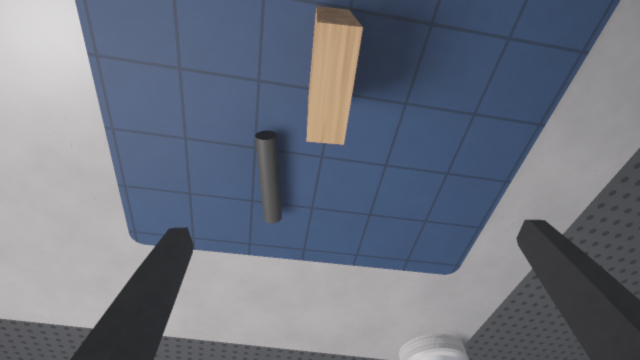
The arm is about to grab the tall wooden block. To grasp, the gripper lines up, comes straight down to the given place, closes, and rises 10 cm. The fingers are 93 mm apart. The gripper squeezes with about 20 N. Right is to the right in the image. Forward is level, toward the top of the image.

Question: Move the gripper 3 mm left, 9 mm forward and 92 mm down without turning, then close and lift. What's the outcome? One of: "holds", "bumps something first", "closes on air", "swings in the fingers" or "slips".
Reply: closes on air

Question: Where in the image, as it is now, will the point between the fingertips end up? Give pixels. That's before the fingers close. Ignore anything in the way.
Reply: [330, 92]
